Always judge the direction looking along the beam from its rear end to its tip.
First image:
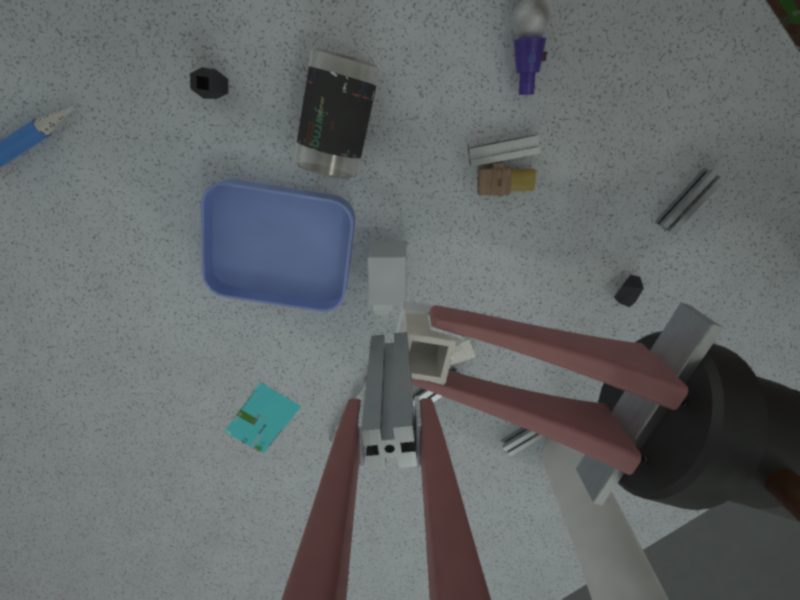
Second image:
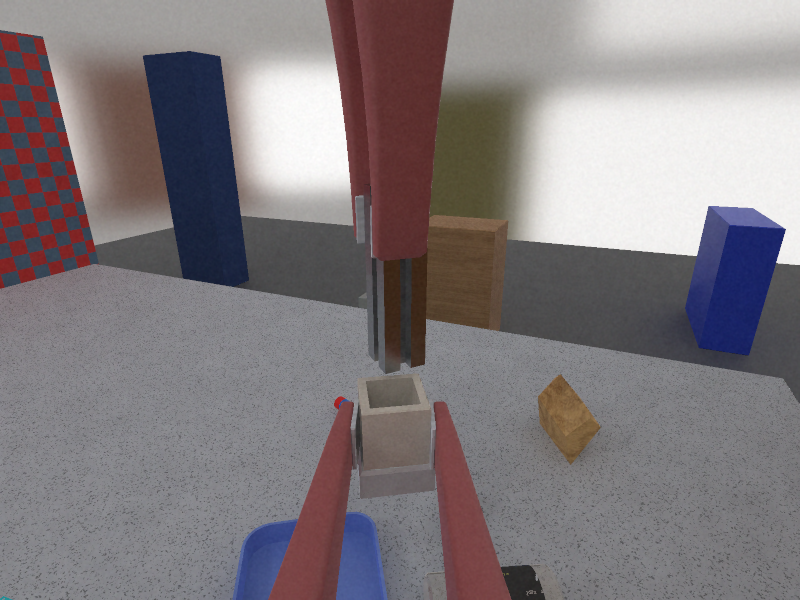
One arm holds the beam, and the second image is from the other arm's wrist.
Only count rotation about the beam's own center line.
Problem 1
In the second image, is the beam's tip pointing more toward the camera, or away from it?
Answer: away
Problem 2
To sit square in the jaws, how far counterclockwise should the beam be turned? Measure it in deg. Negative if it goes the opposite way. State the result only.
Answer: -7
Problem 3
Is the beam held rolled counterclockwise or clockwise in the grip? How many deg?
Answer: counterclockwise, 7 degrees
